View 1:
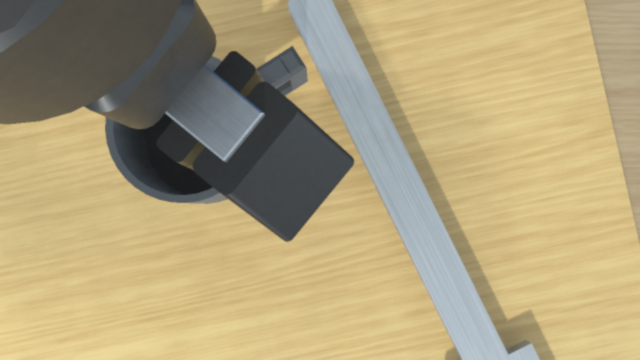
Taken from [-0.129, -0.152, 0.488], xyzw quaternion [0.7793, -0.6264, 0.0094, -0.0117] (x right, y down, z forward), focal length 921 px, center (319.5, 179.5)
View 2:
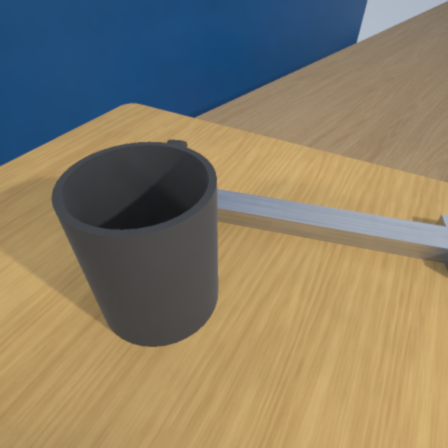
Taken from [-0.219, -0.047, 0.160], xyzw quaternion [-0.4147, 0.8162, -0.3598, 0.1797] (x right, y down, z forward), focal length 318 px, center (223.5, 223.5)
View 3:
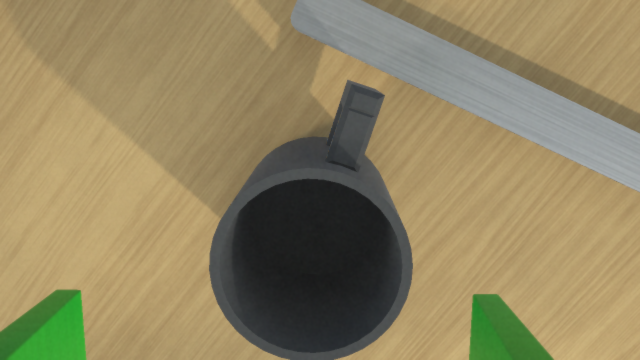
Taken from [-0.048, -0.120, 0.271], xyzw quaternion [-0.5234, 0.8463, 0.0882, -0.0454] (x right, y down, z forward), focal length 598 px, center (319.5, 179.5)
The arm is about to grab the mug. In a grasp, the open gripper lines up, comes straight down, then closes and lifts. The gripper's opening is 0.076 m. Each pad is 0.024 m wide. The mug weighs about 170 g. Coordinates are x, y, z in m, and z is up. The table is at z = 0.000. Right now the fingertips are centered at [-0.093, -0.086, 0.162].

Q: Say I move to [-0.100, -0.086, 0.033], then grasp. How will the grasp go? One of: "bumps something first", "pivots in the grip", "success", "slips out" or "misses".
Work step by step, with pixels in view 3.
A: Open fingertips: [220, 213] and [405, 214]
Their height above the table: 0.033 m
Way in: clear.
The fingers overlap it by 0.048 m from their tips.
Width at the pads: 0.067 m
Once gripped, the pads press on it head-on.
Weight: about 170 g
Center of mass: [318, 215], 0.001 m horizontally from the middle of where it's gripped
The pads can hold that.
Answer: success
